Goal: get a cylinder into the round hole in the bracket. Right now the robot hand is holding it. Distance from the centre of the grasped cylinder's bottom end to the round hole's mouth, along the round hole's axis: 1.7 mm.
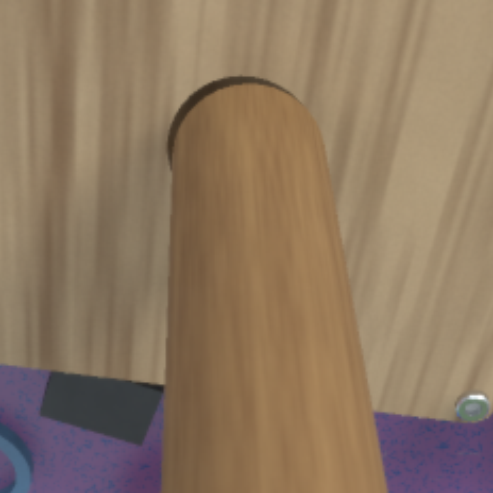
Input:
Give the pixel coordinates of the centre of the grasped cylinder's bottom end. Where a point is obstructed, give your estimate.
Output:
(248, 155)

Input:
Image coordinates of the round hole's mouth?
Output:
(243, 153)

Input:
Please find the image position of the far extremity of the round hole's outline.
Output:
(240, 223)

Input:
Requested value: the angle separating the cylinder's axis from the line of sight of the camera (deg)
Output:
25.8°

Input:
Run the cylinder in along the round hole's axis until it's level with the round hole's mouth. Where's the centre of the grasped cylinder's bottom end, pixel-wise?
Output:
(249, 151)

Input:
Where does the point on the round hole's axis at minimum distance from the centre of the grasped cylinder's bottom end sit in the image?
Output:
(243, 158)

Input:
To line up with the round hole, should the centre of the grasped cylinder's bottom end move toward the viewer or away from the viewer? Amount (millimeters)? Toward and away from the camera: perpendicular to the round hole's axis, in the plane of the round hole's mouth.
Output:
away, 0.5 mm

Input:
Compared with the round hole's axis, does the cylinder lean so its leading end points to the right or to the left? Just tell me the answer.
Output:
left

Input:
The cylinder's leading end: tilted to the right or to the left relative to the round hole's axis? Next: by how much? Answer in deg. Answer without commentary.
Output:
left, 3.1°

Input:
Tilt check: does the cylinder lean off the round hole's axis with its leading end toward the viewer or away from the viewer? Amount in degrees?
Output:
away, 0.5°

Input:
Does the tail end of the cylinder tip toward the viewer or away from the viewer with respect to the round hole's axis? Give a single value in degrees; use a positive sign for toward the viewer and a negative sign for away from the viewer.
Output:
0.5

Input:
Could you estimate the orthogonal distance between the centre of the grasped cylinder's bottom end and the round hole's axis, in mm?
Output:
1.0 mm
